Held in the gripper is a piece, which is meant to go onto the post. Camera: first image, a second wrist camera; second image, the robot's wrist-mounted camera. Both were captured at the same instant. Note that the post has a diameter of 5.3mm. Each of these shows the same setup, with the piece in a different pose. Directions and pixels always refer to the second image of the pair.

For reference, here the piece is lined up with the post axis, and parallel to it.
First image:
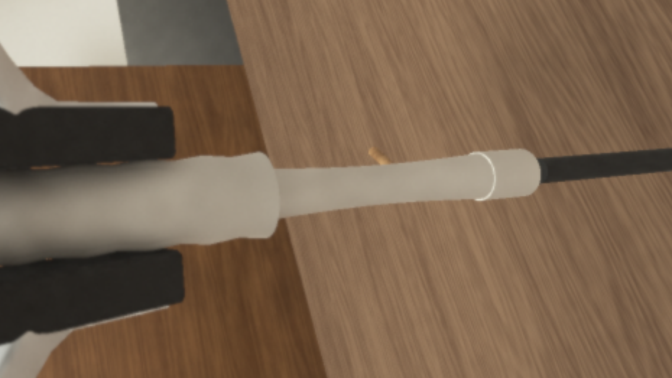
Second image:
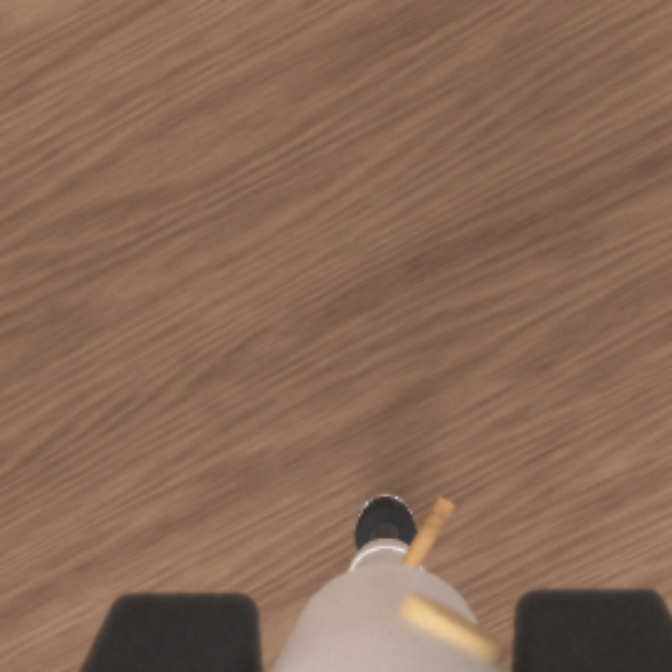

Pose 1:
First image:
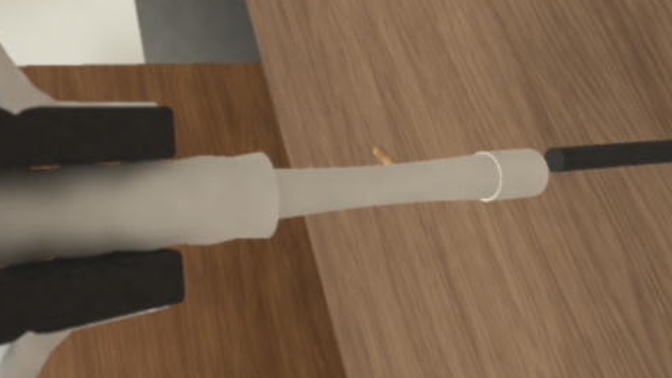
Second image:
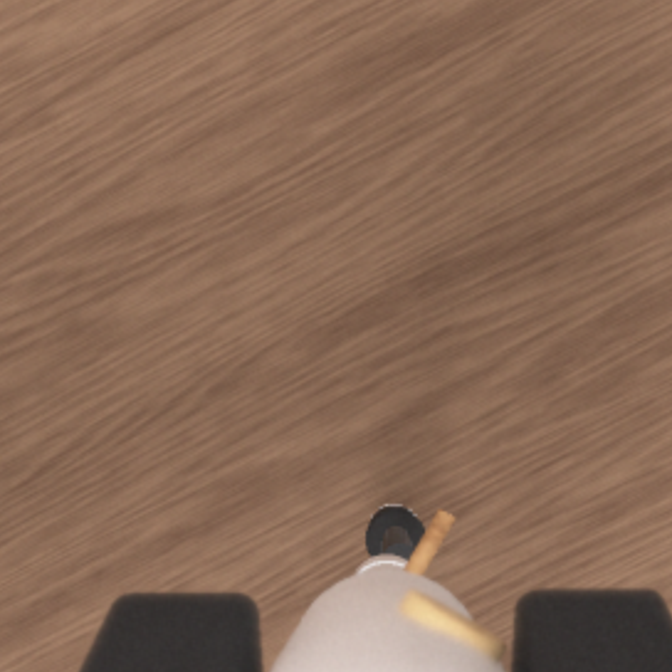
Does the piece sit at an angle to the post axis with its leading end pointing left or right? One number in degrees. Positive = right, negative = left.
0.0
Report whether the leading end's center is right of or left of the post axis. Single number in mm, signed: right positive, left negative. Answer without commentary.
-1.9
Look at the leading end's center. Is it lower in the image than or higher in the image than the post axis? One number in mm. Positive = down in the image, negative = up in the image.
+3.0
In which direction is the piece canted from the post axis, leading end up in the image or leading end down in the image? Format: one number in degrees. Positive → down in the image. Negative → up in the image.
0.0
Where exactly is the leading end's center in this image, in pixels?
[386, 591]

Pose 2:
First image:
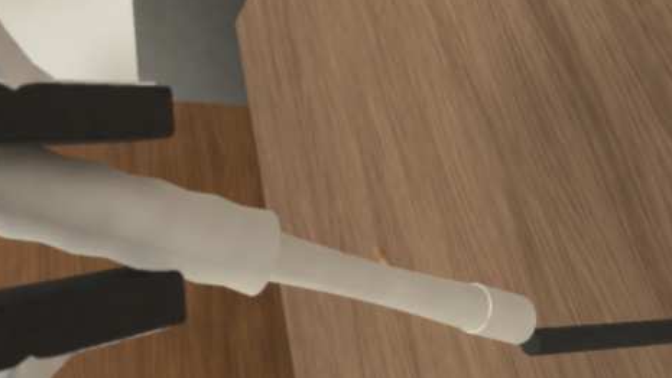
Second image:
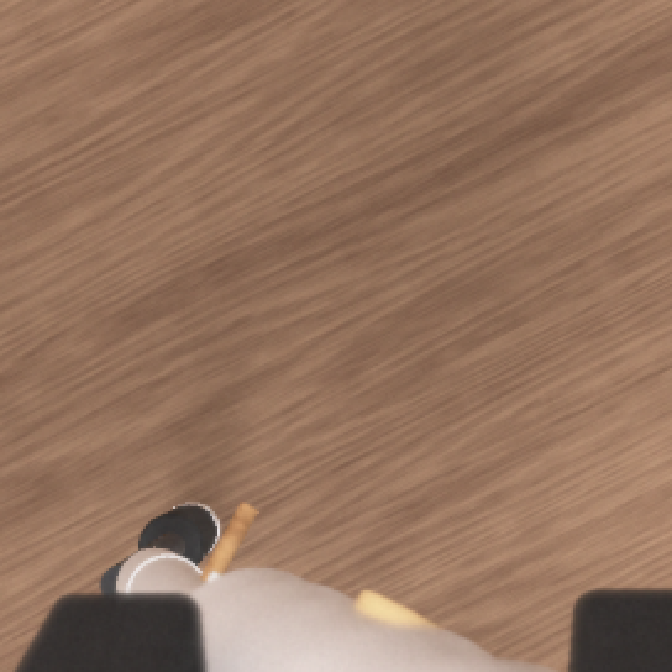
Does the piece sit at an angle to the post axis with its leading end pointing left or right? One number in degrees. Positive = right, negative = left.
-14.1
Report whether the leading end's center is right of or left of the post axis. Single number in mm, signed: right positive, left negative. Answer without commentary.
+4.6
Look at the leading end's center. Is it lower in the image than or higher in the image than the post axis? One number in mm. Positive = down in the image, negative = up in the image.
-0.3
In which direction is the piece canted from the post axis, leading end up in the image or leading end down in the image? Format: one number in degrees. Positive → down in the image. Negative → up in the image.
+0.5
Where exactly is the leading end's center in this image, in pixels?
[154, 585]
